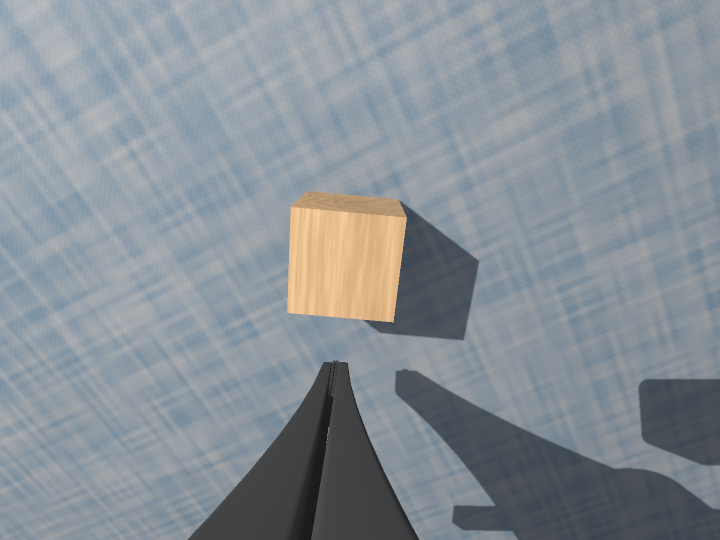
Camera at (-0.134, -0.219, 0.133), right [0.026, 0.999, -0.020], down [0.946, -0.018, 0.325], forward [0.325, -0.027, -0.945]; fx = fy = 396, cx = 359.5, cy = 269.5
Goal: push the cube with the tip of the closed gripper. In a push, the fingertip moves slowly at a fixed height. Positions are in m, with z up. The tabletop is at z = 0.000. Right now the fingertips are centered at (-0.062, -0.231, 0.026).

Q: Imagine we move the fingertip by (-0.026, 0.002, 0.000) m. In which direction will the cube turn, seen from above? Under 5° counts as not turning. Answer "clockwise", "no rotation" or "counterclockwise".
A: no rotation

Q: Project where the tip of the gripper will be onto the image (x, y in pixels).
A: (338, 299)
